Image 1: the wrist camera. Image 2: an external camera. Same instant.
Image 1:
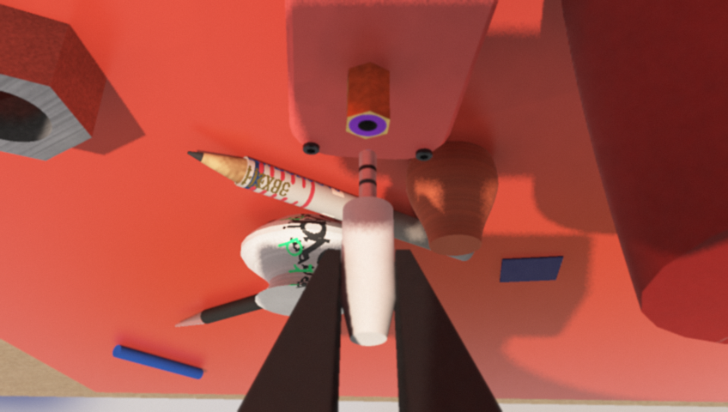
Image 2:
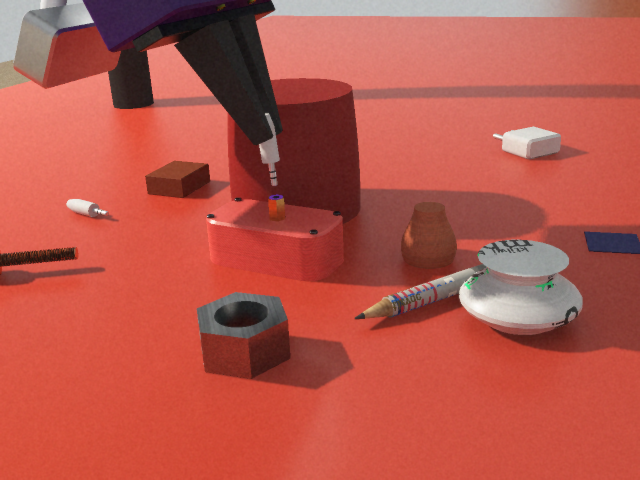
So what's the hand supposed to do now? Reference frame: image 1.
Tilt the gripped connector's back end 6° farther from the camera, pivoting on its tip. Then push it straight in.
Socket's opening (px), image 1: (367, 125)
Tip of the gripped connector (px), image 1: (367, 152)
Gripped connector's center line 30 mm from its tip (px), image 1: (368, 286)
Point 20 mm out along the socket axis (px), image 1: (366, 210)
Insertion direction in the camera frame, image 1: [0.01, -0.89, 0.46]
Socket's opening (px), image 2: (276, 197)
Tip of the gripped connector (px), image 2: (274, 185)
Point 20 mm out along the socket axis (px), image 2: (273, 162)
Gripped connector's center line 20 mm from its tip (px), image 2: (269, 150)
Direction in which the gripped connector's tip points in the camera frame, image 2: [0.13, 0.93, 0.35]
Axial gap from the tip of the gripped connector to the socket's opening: 0.0069 m
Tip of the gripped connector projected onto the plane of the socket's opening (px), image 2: (275, 197)
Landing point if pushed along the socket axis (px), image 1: (367, 124)
